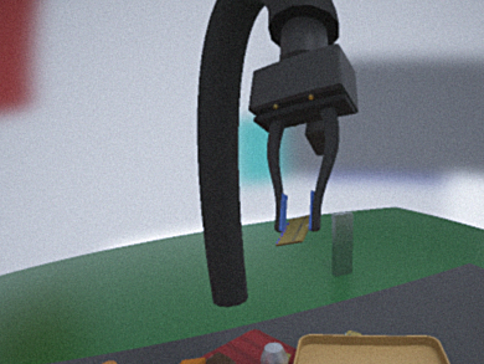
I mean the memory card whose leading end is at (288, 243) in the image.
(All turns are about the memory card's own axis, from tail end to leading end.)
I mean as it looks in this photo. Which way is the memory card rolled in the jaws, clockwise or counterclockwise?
Counterclockwise
